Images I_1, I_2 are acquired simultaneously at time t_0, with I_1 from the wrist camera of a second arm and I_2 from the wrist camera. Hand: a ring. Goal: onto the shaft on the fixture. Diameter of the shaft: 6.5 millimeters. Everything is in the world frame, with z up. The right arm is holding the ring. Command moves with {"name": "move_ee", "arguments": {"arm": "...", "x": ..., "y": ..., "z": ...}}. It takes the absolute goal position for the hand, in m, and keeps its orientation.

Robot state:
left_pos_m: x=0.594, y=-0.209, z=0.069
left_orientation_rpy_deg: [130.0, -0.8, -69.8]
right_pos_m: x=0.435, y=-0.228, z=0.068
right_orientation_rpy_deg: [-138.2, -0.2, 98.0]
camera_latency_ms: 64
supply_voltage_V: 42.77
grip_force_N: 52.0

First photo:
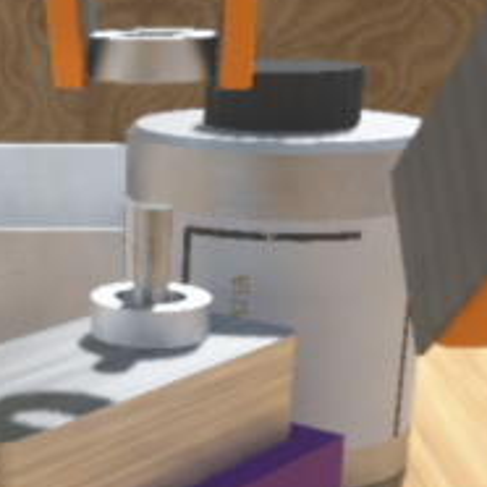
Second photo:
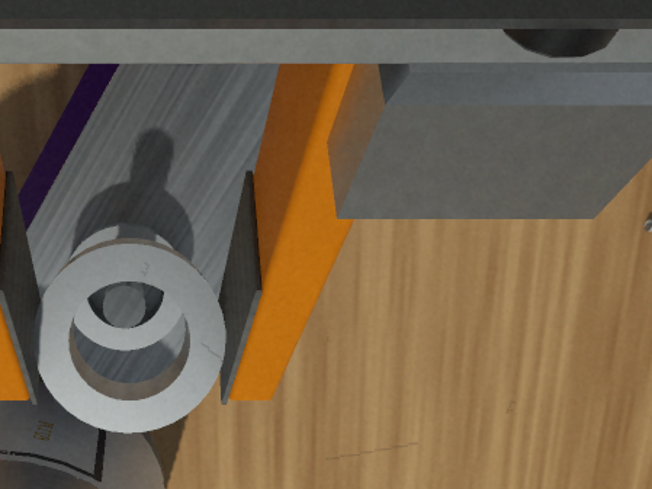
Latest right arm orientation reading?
[-138.2, -0.2, 98.0]
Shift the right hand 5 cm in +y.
{"name": "move_ee", "arguments": {"arm": "right", "x": 0.435, "y": -0.178, "z": 0.068}}
